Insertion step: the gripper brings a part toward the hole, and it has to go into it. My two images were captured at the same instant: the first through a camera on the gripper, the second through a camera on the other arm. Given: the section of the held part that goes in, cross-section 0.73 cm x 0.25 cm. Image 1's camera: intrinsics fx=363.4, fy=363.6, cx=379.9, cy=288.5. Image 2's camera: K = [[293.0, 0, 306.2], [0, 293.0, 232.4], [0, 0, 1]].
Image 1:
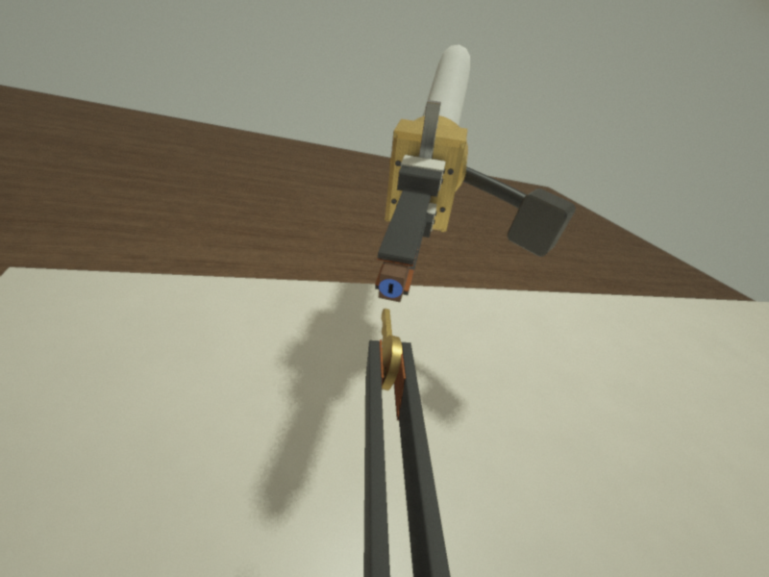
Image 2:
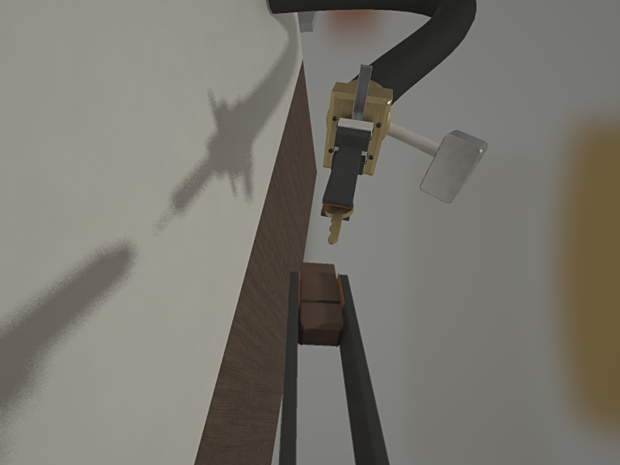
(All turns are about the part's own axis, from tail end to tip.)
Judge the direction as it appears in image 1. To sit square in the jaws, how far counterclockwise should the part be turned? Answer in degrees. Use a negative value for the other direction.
12
